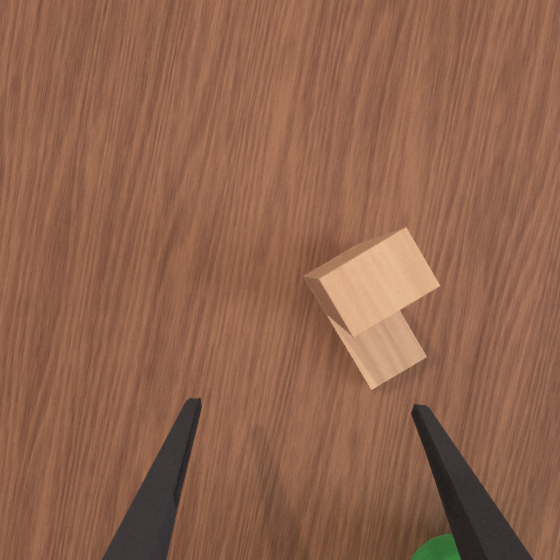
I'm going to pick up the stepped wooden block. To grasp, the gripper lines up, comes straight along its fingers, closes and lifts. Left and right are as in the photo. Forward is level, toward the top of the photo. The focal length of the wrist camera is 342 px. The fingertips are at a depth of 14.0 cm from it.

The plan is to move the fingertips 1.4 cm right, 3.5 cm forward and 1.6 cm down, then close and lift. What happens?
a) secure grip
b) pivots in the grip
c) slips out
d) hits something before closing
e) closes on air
c
